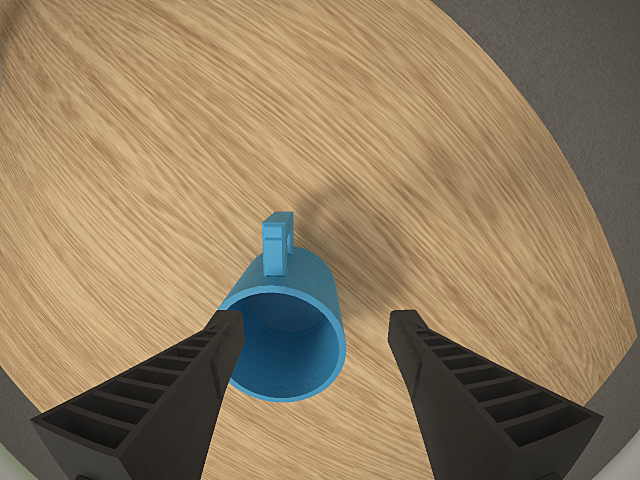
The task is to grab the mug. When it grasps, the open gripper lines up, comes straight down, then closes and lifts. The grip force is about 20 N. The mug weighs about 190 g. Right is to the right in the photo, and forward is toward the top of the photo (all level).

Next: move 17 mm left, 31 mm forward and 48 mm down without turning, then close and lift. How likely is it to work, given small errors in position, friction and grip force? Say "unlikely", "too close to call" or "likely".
too close to call
